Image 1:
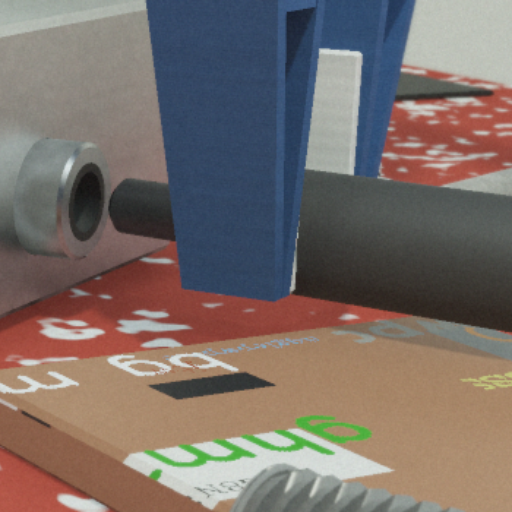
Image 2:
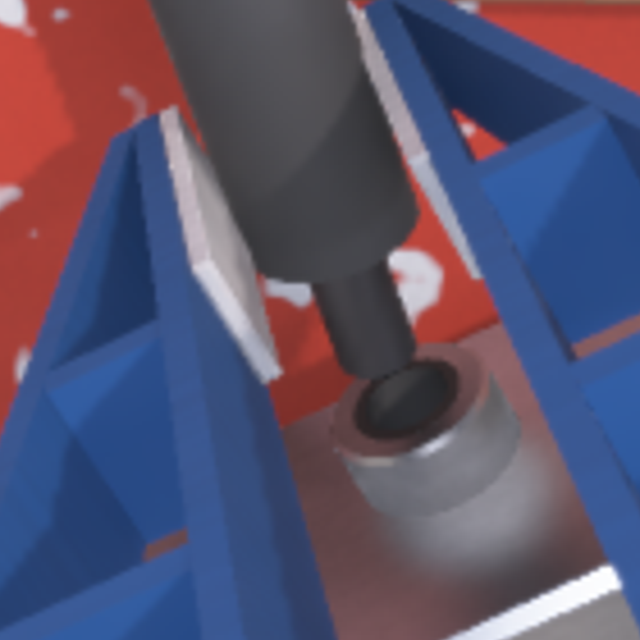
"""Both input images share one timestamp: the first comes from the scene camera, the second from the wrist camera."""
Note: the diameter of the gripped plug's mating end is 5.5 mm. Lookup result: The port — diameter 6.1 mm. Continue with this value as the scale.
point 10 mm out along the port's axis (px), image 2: (340, 289)
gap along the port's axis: 3.5 mm
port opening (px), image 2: (406, 398)
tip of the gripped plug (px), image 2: (381, 362)
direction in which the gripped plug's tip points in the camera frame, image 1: [-0.76, -0.17, 0.63]
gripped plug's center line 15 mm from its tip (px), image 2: (313, 180)
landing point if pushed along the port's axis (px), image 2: (404, 400)

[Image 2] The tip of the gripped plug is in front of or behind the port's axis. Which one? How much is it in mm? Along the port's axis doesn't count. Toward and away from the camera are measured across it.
in front, 0.1 mm
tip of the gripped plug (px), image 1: (119, 204)
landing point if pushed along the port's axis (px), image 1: (87, 200)

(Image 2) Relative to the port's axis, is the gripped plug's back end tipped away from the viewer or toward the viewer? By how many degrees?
toward, 1°
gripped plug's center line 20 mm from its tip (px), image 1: (296, 231)
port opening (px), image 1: (86, 202)
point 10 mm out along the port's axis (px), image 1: (178, 213)

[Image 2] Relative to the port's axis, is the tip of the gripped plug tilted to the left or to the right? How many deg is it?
left, 9°

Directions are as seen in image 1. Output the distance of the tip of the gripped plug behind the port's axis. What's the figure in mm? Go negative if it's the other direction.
0.1
